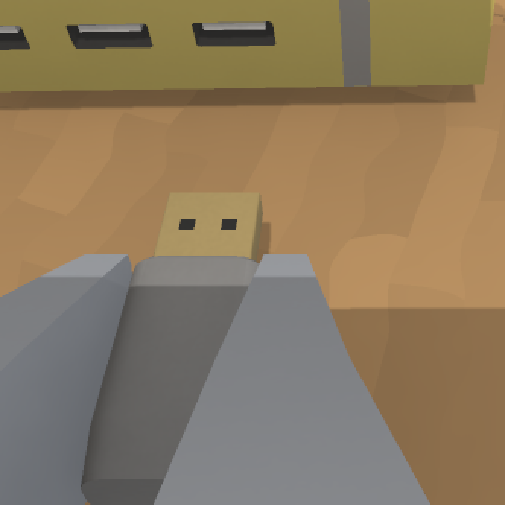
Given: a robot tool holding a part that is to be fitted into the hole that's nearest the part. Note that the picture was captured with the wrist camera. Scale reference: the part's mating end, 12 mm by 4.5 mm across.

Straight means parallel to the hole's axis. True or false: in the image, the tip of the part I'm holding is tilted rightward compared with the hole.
True
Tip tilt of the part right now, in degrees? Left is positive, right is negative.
-2°
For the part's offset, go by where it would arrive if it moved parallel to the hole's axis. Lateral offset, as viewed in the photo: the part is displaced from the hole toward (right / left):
Right
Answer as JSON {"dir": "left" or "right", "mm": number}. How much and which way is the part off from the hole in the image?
{"dir": "right", "mm": 1.4}
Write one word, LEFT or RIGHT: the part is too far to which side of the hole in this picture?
RIGHT
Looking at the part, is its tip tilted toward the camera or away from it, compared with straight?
away
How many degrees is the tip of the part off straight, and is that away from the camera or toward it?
6°, away from the camera
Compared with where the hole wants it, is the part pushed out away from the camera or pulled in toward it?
Pushed out
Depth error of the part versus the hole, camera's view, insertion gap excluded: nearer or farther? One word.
farther
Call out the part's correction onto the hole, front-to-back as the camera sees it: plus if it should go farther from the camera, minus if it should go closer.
-4.2 mm
